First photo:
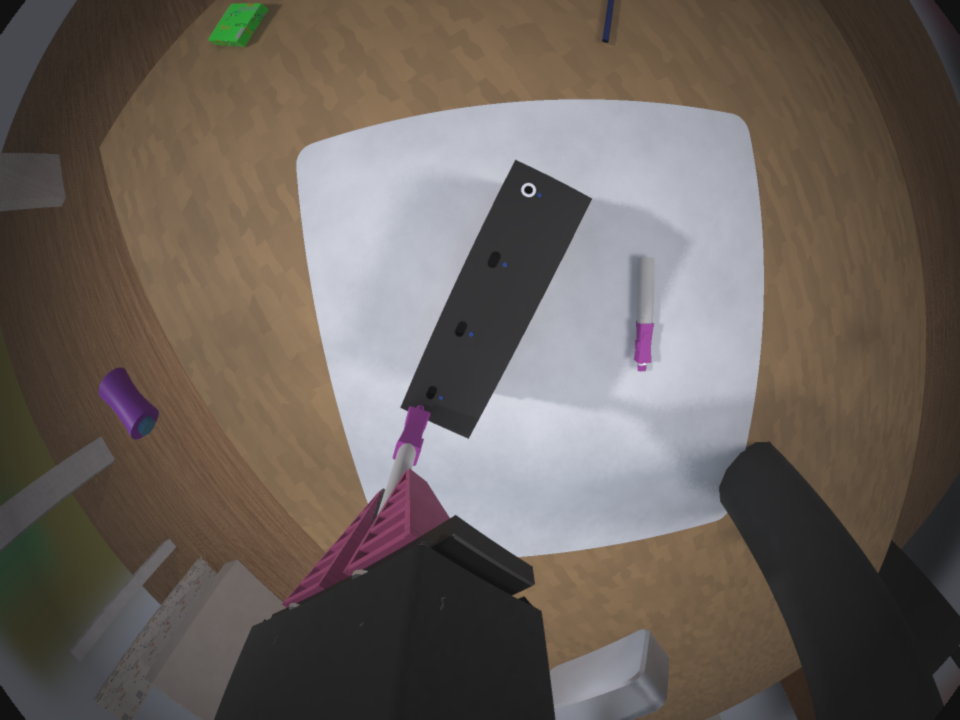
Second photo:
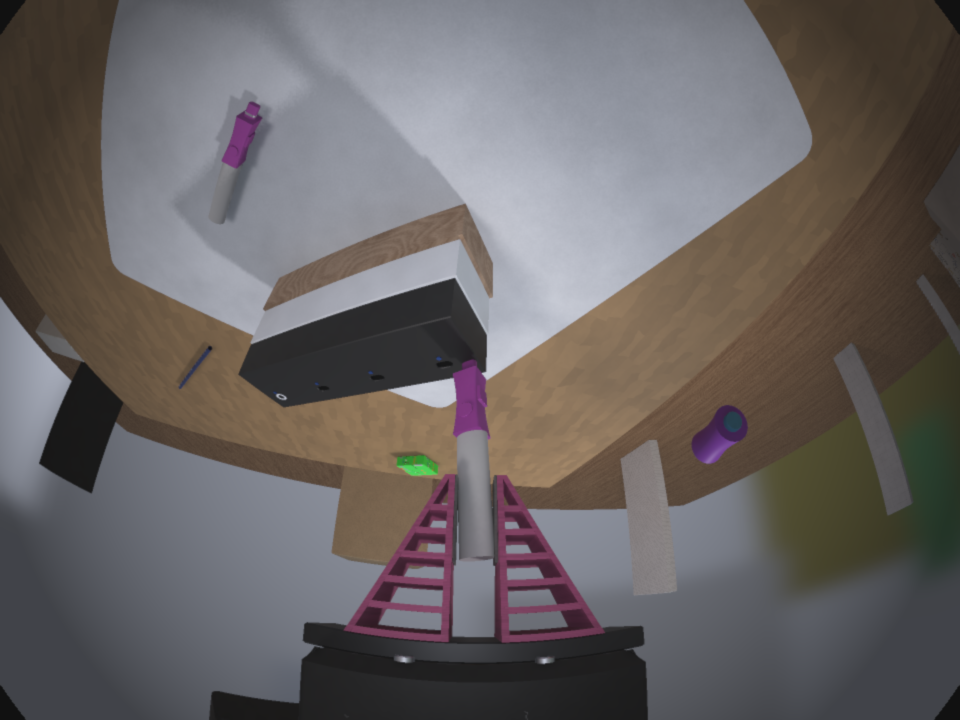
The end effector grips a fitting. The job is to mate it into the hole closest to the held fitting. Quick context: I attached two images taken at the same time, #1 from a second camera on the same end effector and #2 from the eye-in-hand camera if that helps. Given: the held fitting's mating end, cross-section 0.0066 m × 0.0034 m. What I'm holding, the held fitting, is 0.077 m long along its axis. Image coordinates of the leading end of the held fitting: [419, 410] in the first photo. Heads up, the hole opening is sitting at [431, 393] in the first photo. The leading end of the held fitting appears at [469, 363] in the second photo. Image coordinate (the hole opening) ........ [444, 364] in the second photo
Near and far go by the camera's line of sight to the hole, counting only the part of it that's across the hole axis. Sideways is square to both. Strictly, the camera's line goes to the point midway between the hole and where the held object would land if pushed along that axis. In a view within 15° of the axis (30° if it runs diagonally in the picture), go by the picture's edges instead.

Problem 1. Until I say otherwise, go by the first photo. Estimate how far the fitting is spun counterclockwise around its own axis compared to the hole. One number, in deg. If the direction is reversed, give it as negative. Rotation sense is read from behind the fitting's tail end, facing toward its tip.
6

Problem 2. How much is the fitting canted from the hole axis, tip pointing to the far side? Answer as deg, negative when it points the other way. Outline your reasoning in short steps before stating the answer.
Tip at [419, 410]
30 mm back along its center line: [408, 448]
If it were straight, that would be at [405, 440]
The difference has a component of 6.2 px to the far side
At about 2.0 px/mm, that's 6.2 / 2.0 = 3.1 mm
Its tail end leans asin(3.1 / 30) = 6° that way, so its tip points to the near side
Answer: -6

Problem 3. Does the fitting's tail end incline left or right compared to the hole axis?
Right

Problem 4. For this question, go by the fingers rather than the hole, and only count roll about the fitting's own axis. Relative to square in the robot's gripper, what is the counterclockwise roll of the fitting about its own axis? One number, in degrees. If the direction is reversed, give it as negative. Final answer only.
28

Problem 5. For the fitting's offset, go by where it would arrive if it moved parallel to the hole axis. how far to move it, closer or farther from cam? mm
closer, 10.6 mm

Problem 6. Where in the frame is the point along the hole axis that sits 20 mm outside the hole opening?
[423, 410]

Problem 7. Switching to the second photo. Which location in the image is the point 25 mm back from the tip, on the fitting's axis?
[471, 414]

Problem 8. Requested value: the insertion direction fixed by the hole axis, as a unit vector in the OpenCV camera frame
[0.03, -0.81, 0.58]

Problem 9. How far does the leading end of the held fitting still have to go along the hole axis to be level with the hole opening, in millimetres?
0.5 mm

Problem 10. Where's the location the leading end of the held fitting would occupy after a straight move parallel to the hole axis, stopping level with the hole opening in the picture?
[469, 362]

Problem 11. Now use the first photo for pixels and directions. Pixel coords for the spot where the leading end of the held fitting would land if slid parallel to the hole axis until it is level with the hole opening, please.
[420, 409]

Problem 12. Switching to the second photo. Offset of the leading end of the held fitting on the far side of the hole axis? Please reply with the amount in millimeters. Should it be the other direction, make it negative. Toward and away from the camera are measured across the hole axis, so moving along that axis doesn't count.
-3.1

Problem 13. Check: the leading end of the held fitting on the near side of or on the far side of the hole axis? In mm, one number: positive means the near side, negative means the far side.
3.1

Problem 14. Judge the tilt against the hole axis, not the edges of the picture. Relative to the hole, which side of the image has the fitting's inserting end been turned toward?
Left

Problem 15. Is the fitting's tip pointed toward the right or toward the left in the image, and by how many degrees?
Toward the left, 3°
